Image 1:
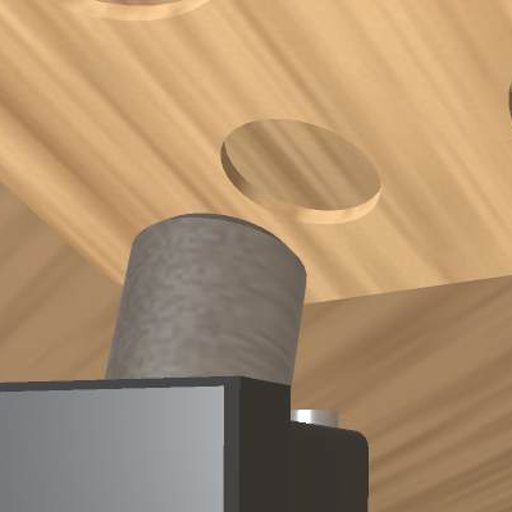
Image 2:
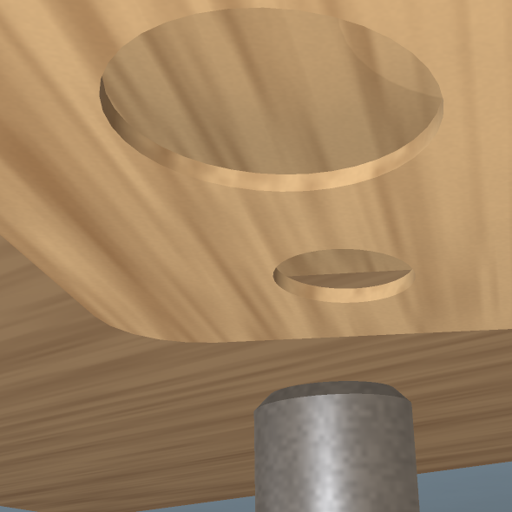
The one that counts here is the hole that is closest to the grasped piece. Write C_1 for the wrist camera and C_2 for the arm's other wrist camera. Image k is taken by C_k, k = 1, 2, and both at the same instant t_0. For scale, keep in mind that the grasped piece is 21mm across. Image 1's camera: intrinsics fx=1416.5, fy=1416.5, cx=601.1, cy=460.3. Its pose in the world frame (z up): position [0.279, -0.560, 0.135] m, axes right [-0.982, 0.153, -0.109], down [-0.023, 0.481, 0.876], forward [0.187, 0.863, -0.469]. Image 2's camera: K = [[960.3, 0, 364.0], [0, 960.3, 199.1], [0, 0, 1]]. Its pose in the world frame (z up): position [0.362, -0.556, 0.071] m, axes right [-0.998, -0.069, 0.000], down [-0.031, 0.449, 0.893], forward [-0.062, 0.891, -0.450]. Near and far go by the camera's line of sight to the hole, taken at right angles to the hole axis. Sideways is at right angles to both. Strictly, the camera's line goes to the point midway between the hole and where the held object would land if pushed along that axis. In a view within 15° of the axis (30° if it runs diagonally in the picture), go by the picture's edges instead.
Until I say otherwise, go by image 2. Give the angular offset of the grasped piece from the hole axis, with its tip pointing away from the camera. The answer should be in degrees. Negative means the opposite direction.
-5
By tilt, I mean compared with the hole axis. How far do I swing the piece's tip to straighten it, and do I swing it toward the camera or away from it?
5°, away from the camera
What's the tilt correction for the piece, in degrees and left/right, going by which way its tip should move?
3° right
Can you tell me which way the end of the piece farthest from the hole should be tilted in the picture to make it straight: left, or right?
Left
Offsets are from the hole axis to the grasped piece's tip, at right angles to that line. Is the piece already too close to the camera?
Yes
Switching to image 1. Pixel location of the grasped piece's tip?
[222, 252]
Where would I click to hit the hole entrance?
[301, 174]
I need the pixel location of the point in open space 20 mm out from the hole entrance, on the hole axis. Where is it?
[269, 294]
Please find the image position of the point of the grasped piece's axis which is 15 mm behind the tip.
[203, 359]
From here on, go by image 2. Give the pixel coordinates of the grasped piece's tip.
[332, 394]
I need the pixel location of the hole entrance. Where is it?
[344, 277]
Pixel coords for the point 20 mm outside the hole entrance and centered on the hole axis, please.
[342, 406]
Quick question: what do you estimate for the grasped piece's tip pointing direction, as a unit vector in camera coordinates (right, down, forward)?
[-0.06, -0.92, 0.38]
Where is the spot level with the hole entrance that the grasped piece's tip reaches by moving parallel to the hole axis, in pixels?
[334, 250]
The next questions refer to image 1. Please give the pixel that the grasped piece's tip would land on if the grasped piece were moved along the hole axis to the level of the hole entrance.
[260, 121]
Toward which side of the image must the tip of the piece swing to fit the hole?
Right
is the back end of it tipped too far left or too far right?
right
